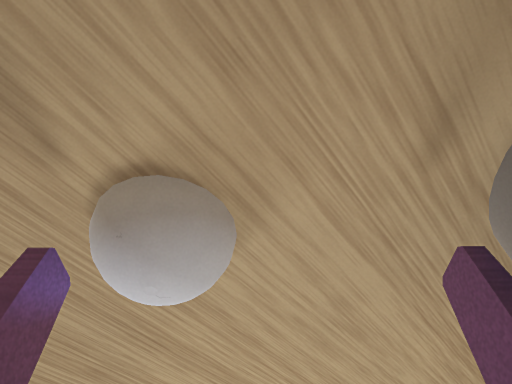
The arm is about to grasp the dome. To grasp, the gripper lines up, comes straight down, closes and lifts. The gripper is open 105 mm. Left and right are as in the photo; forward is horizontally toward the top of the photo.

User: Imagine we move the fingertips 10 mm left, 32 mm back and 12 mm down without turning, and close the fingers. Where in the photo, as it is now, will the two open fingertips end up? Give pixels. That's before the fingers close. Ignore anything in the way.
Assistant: (77, 296) and (375, 295)

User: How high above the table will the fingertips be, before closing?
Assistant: 17 mm

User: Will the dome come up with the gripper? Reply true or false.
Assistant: false

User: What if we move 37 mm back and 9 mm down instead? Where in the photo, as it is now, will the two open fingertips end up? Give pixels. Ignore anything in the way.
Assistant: (108, 312) and (403, 311)
